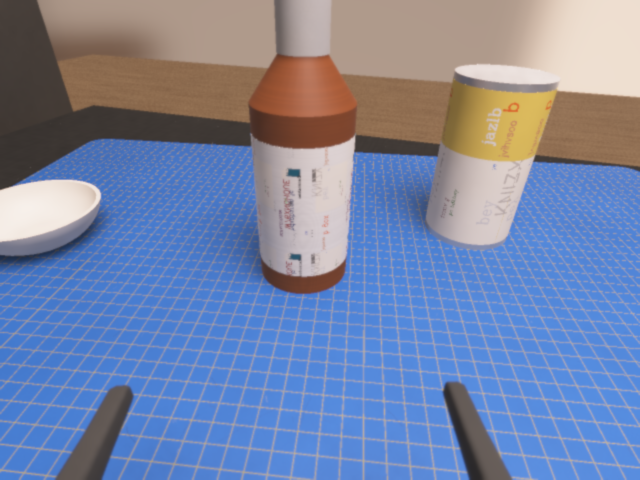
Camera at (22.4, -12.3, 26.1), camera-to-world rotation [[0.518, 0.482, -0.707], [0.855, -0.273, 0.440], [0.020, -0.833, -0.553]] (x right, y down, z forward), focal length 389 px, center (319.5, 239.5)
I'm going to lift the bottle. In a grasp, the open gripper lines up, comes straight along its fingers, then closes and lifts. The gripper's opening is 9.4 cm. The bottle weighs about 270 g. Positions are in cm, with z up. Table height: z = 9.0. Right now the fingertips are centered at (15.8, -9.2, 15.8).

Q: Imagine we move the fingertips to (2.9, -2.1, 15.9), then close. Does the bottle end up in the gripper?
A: Yes

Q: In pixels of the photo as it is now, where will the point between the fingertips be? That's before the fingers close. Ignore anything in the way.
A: (295, 180)

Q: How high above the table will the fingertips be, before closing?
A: 6.9 cm
